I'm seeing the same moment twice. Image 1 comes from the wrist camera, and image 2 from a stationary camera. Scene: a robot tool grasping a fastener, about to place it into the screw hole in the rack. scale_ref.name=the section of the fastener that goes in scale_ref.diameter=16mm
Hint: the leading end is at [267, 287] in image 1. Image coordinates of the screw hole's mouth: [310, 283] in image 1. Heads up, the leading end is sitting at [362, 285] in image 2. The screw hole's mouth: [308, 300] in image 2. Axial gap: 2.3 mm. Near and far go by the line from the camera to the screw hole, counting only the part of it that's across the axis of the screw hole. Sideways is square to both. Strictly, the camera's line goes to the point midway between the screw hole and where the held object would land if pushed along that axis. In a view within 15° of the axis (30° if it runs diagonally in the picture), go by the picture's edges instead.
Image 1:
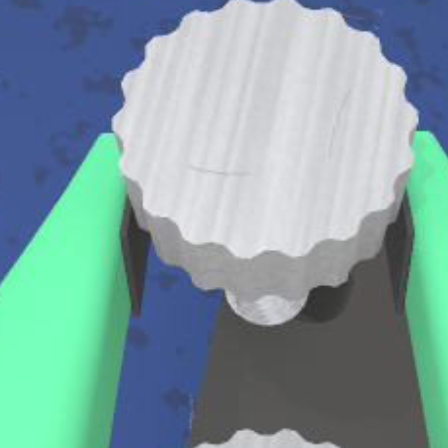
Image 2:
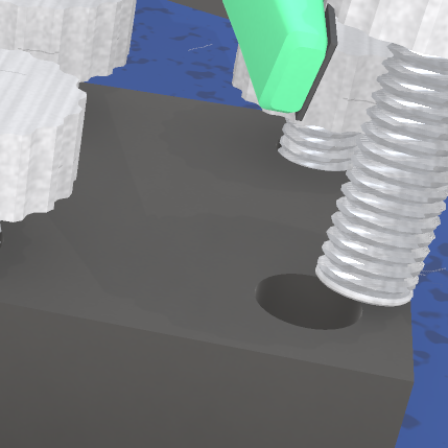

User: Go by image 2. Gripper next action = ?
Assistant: Tilt the fastener's top 4.2° left and 7.7° closer to the camera, pivoting on its leading end. Shift the fastener 7.5 mm left and 4.8 mm closer to the camera. Then slide it straight in.
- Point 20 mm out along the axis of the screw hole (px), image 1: [328, 227]
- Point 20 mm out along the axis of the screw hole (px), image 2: [334, 189]
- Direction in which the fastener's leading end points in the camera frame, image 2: [-0.17, 0.88, 0.43]
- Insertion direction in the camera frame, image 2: [-0.05, 0.85, 0.53]
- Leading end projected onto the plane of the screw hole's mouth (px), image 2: [359, 297]
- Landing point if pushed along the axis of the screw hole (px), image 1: [266, 293]

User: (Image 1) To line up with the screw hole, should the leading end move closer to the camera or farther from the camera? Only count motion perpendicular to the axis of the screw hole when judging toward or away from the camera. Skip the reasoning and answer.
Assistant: Farther
